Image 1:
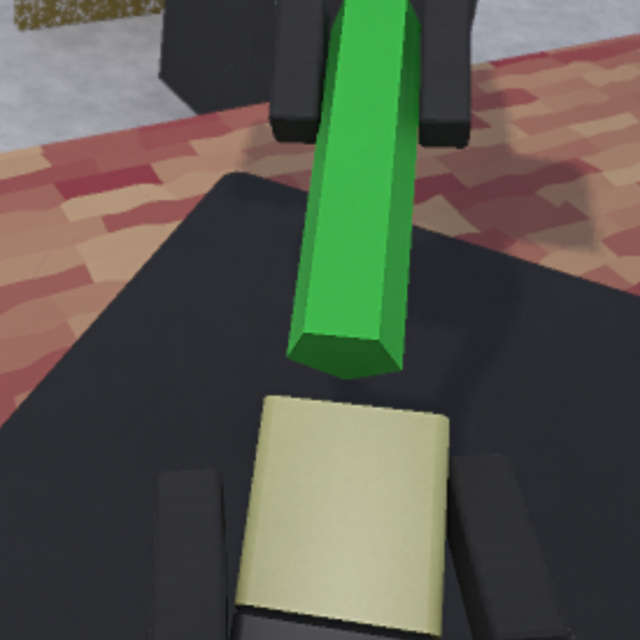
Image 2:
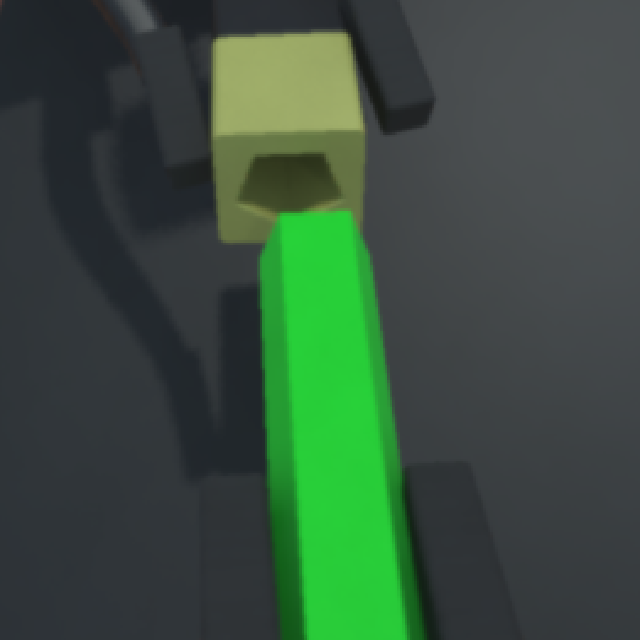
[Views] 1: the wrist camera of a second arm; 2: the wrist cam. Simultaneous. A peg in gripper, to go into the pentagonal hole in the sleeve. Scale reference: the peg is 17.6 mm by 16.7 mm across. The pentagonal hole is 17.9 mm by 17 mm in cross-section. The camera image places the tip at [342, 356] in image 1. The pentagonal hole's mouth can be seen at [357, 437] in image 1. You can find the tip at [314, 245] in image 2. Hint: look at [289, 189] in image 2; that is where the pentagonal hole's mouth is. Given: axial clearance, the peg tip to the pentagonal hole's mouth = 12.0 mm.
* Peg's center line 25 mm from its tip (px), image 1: [357, 212]
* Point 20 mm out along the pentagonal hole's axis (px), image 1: [369, 307]
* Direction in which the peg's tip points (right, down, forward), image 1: [-0.16, 0.80, -0.58]
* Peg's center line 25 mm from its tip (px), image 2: [327, 379]
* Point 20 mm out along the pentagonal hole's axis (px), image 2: [296, 282]
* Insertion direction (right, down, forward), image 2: [0.00, -0.63, 0.78]
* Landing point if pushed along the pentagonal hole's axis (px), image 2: [309, 191]
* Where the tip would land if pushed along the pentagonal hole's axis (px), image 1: [334, 435]

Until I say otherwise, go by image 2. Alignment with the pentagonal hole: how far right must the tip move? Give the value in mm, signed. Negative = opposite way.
-3.3

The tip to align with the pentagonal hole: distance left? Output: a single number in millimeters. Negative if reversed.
3.3

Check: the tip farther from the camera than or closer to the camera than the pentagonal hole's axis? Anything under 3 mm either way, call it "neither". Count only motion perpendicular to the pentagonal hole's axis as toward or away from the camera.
neither
